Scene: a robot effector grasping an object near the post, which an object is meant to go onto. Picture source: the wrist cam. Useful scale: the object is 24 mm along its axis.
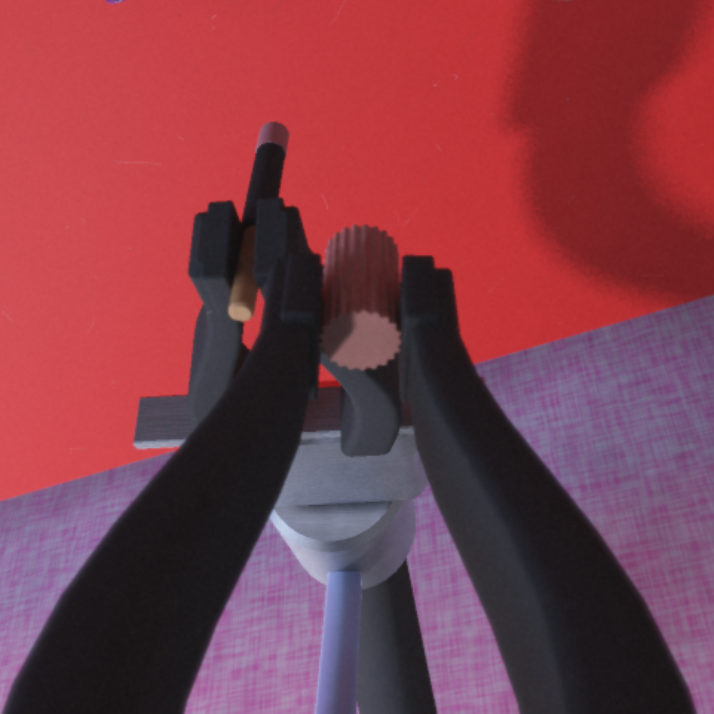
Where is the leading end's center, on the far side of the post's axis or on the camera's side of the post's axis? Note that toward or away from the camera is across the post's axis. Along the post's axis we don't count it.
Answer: camera's side
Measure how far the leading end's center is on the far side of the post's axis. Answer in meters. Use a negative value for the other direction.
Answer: -0.019
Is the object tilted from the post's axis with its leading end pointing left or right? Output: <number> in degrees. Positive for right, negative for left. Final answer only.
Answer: 0
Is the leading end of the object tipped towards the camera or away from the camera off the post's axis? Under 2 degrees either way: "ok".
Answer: ok
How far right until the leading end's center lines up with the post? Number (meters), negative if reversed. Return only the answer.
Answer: -0.023
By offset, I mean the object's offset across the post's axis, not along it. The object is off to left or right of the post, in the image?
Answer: Right
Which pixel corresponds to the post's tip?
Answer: (240, 313)
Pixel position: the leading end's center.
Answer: (362, 253)
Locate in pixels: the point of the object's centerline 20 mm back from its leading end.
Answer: (360, 325)
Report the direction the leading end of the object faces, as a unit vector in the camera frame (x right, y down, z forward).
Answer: [0.00, -0.57, 0.82]
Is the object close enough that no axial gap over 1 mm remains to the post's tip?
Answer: yes
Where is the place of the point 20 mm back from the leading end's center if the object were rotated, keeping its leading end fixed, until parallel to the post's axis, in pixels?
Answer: (360, 325)
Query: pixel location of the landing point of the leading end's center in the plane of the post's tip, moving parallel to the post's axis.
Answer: (362, 252)
